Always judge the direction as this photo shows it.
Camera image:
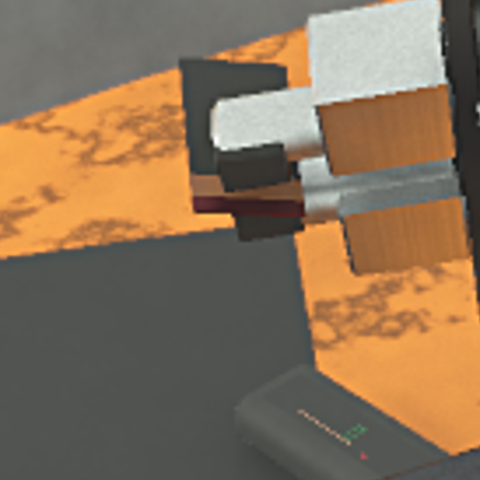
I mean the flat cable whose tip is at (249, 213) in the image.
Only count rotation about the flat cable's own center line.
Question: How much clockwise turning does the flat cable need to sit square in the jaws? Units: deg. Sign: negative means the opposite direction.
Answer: -18

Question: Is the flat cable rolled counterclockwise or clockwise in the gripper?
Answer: clockwise
